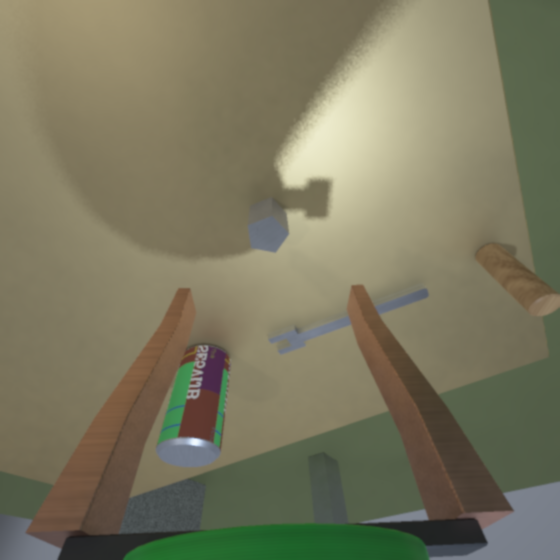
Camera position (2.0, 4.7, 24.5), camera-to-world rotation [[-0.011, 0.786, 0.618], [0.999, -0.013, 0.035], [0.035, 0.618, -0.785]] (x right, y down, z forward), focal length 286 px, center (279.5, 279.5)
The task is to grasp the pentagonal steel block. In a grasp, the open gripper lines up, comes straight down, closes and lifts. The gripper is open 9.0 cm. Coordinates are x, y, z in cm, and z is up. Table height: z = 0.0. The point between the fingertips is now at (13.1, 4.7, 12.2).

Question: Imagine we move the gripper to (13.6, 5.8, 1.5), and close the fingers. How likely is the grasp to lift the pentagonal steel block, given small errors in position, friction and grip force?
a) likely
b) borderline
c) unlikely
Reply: a

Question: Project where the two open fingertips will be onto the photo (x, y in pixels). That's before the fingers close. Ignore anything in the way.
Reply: (231, 222) and (333, 221)

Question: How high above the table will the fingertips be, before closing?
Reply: 1.5 cm

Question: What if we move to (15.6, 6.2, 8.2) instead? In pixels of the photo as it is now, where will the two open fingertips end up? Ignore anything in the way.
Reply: (230, 289) and (351, 287)

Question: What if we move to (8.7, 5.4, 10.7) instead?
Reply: (197, 218) and (368, 216)
